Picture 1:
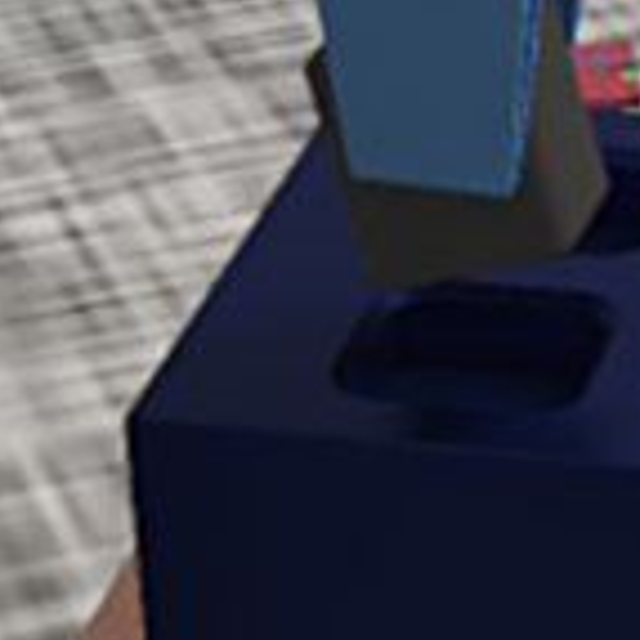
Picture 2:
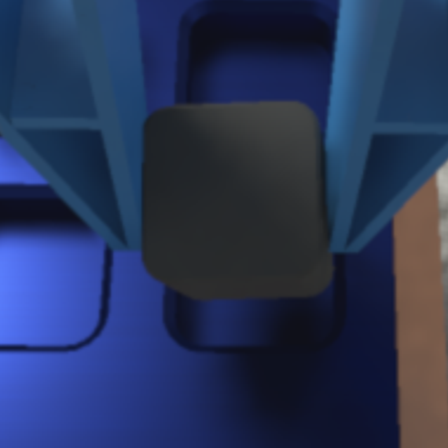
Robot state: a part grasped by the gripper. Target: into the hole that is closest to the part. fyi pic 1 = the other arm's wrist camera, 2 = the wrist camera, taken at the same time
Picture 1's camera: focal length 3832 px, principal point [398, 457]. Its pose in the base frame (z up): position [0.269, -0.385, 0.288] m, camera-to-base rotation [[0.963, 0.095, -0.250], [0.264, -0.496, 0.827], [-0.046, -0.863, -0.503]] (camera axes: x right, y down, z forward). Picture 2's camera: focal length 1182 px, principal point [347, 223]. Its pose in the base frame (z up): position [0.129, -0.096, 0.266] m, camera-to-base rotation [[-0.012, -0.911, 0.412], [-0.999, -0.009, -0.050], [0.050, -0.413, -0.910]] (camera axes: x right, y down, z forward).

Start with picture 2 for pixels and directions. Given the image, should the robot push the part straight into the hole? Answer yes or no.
No. Tilt the part's top 6° right and 16° away from the camera, pivoting on its leading end. Move the part 2 mm toward the camera. Then slide it straight in.
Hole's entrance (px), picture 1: [476, 344]
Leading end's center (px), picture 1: [490, 238]
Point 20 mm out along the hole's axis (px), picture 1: [468, 143]
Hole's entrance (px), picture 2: [255, 266]
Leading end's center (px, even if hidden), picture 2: [253, 220]
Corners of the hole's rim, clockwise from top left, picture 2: [180, 194], [333, 196], [335, 342], [172, 341]
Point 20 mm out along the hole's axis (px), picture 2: [252, 201]
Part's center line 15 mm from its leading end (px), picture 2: [237, 200]
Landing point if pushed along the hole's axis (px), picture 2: [255, 255]
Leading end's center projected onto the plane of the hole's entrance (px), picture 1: [494, 345]
